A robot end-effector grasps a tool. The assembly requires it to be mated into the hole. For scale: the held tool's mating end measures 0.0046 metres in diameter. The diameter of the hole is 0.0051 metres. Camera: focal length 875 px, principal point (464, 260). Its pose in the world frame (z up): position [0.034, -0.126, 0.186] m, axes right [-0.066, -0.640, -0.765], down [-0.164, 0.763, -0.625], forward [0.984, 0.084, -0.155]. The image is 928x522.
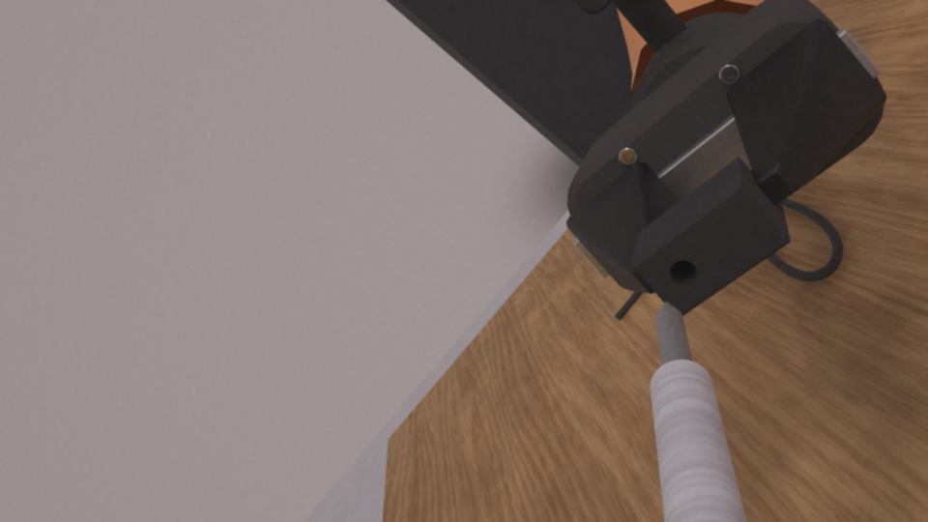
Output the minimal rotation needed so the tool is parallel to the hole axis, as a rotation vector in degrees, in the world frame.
[1, 5, -5]
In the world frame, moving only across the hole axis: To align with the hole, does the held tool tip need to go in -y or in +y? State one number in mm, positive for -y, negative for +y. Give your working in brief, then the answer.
Move right ≈ 2.3 mm, along [-0.31, -0.55, -0.77]
Move away from the camera ≈ 1.5 mm, along [0.21, 0.75, -0.62]
y: 2.3 × -0.55 + 1.5 × 0.75 = -0.1 mm
Answer: 0.1
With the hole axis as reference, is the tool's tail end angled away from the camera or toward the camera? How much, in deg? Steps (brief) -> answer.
If it were straight, the tool would be seen about 24° from end-on
It's seen about 24° from end-on
Its tail end leans 24 - 24 = 0°
Answer: 0 deg
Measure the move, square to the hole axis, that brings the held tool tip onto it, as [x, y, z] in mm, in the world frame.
[-0.4, -0.2, -2.7]
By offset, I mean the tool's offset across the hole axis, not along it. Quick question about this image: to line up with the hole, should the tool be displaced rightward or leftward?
It should be displaced rightward.
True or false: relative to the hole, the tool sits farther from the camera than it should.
False
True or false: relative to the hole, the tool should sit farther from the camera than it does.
True
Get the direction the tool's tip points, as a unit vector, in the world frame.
[0.96, -0.28, -0.03]
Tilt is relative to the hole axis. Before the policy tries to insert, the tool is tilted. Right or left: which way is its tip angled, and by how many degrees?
Left, 7 degrees
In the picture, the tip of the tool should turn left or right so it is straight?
right
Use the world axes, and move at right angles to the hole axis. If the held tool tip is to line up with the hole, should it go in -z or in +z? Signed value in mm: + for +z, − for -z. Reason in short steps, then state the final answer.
Move right ≈ 2.3 mm, along [-0.31, -0.55, -0.77]
Move away from the camera ≈ 1.5 mm, along [0.21, 0.75, -0.62]
z: 2.3 × -0.77 + 1.5 × -0.62 = -2.7 mm
Answer: -2.7
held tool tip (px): (666, 303)
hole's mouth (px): (683, 272)
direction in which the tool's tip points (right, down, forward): [0.14, -0.35, 0.92]
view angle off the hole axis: 21 deg
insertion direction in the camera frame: [0.26, -0.35, 0.90]
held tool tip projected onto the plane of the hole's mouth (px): (671, 264)
